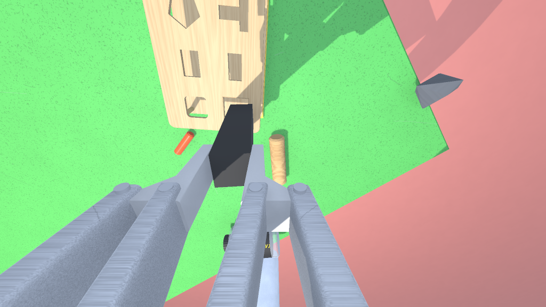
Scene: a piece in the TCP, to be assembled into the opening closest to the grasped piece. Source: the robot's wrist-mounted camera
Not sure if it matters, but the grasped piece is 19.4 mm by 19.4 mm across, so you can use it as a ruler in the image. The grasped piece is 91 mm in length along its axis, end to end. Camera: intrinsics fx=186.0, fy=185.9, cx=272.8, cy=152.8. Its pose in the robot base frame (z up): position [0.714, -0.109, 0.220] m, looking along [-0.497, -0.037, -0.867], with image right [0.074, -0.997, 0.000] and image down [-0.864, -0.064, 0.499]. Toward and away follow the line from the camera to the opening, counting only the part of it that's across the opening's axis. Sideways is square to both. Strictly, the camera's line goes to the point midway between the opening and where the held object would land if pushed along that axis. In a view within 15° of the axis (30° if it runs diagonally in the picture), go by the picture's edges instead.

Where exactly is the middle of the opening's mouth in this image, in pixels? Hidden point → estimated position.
(236, 110)

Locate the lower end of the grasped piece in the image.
(242, 114)

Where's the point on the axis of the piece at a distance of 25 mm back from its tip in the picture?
(240, 124)

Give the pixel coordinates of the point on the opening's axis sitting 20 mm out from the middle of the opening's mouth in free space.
(231, 117)

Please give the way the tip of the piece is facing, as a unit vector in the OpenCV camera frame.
[-0.09, -0.49, 0.87]

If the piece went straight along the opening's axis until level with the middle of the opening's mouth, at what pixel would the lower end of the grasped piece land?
(242, 114)

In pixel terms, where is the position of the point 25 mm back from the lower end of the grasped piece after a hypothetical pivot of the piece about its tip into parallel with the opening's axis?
(237, 124)

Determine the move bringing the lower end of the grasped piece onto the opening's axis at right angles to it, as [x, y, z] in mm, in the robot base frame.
[3.1, 5.9, 0.0]

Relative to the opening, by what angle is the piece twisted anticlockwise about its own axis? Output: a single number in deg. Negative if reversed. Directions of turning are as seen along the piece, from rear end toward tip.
4

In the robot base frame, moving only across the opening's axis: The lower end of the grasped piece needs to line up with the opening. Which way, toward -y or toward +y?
+y

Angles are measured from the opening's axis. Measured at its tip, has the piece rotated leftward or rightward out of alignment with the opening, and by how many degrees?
Leftward, 4°

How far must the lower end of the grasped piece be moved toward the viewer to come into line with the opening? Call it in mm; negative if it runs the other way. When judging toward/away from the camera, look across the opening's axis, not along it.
0

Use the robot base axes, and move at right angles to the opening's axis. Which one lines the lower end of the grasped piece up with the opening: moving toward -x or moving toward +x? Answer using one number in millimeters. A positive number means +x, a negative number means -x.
3

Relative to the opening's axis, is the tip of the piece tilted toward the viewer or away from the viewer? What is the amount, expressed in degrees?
3° away

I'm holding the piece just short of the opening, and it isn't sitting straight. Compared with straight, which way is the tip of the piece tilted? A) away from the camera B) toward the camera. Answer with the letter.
A

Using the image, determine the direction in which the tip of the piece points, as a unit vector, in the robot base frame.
[-0.02, 0.09, -1.00]

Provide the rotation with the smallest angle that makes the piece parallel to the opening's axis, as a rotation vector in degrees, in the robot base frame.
[-5, -1, 0]
